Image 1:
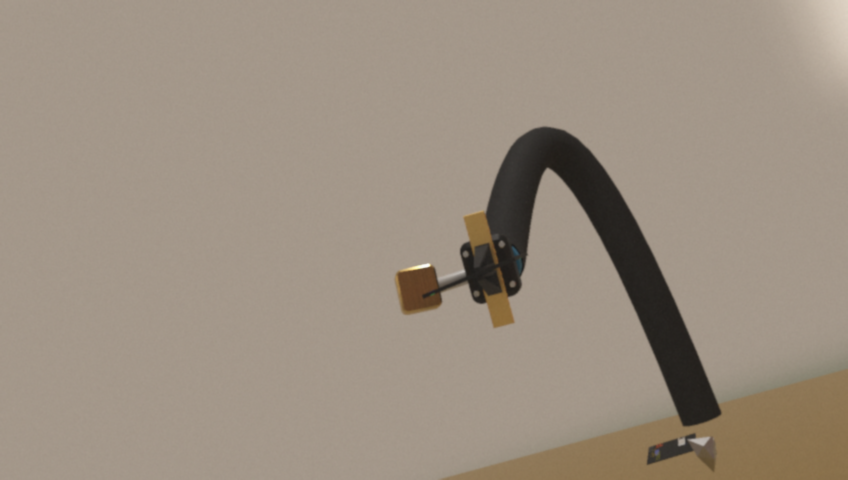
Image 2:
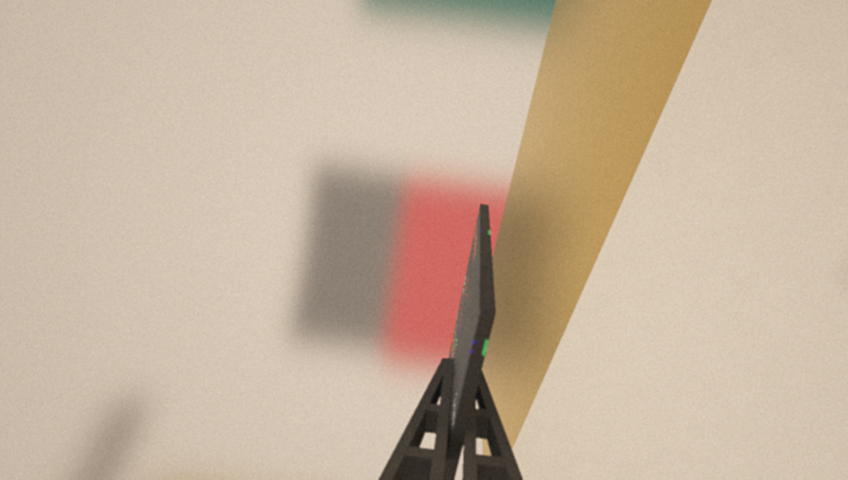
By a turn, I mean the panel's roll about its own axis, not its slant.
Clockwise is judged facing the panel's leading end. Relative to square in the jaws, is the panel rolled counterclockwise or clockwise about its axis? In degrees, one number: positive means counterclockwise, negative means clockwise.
7

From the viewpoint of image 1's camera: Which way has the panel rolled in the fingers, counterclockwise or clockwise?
Counterclockwise
